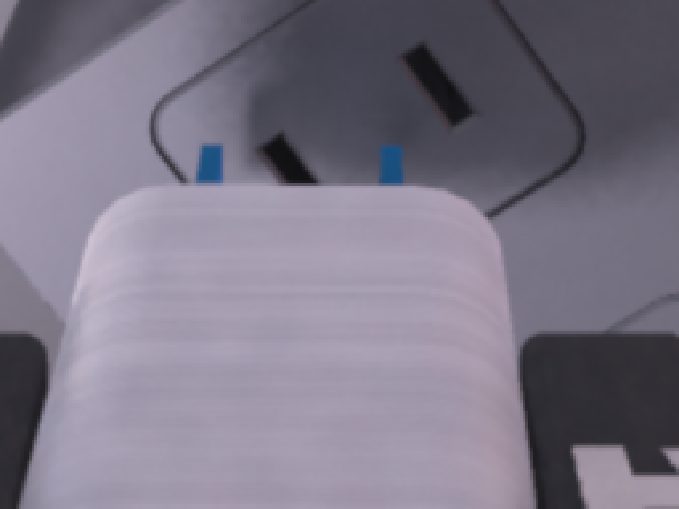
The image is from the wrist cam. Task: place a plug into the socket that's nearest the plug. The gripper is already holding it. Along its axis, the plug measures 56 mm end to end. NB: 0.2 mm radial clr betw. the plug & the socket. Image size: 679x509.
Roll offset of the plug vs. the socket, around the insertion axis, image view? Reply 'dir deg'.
cw 35
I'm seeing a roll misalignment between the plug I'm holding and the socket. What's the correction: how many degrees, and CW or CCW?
35° CCW
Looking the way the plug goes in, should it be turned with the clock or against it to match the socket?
Against it
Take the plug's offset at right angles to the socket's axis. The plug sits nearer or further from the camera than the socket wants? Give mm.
Further, 1.3 mm.
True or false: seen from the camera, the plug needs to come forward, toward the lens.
True
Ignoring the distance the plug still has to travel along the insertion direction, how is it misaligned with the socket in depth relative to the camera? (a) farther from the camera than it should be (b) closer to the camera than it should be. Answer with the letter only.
a
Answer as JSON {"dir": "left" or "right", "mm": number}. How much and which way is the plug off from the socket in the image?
{"dir": "left", "mm": 4.9}
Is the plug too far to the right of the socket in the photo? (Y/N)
N
